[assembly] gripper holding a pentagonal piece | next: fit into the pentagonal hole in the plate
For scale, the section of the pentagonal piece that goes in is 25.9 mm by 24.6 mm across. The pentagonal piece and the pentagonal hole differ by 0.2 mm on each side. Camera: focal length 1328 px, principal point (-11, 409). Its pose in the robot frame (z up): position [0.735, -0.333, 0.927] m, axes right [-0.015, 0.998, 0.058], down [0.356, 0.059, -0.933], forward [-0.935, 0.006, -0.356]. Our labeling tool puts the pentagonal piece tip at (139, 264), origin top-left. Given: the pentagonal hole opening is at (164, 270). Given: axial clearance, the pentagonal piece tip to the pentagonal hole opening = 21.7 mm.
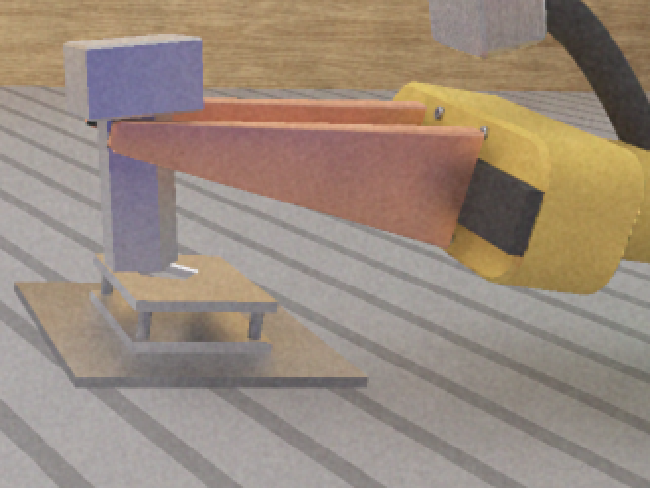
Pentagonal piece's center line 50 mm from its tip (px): (133, 118)
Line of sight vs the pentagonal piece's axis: 77.6 degrees
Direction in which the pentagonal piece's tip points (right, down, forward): [0.08, 0.95, 0.31]
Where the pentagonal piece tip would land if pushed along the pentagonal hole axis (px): (133, 323)

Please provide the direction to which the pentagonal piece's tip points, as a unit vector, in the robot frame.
[0.04, 0.14, -0.99]

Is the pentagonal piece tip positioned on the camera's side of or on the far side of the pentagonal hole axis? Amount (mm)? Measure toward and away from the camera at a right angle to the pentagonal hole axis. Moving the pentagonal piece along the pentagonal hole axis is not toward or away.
Hard to tell from this view: probably between 88.0 mm to the camera's side and 74.0 mm to the camera's side. A closer look or another angle would help.

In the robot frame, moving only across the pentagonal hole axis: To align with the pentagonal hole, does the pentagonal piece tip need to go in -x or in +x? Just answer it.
-x

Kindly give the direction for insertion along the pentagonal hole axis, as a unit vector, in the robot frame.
[0.00, 0.00, -1.00]

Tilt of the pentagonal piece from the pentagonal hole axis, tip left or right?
Right

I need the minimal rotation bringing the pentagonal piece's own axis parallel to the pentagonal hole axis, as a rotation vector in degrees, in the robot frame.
[-8, 3, 0]
